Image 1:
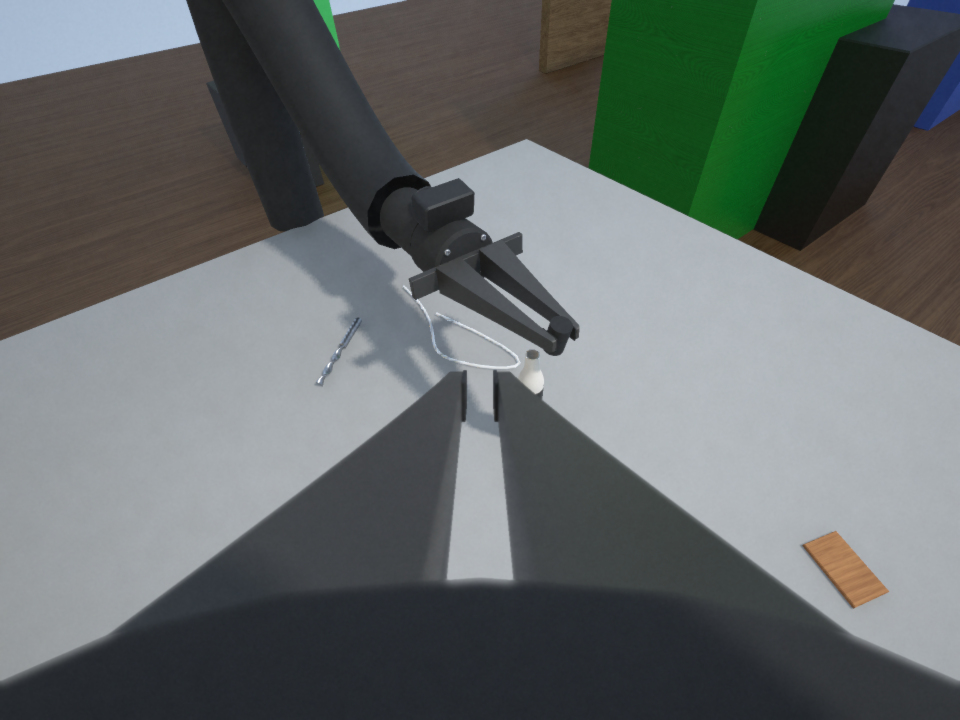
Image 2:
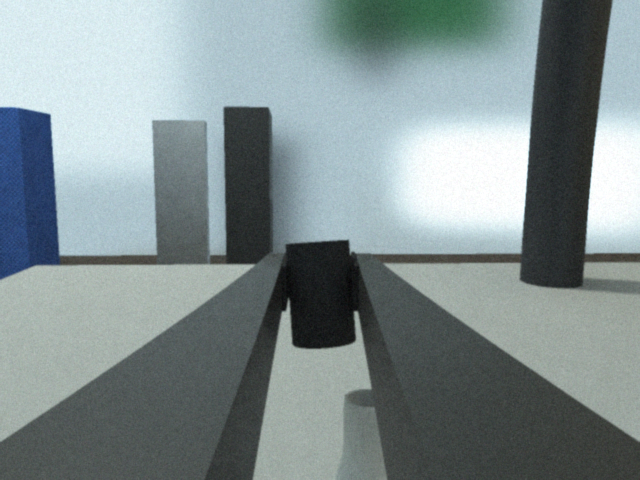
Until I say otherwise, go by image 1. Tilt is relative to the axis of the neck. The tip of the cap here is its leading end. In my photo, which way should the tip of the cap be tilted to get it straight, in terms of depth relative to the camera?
Toward the camera
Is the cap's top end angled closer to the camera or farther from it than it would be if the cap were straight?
It's angled closer to the camera.
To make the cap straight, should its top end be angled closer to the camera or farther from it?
It should be angled farther from the camera.
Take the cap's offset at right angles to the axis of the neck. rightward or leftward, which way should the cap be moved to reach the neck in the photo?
leftward
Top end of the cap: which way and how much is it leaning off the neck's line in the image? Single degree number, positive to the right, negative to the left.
9°
